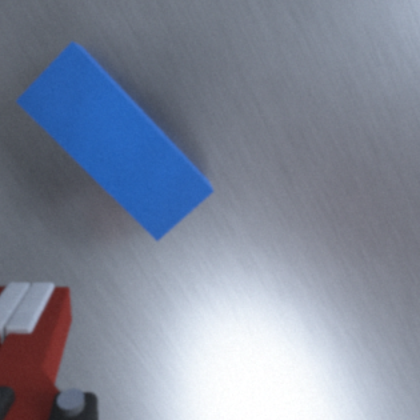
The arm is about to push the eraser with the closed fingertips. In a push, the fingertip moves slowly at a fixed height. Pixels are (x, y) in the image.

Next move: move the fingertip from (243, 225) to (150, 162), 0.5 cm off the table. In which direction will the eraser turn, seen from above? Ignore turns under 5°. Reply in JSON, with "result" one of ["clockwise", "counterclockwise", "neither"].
{"result": "neither"}
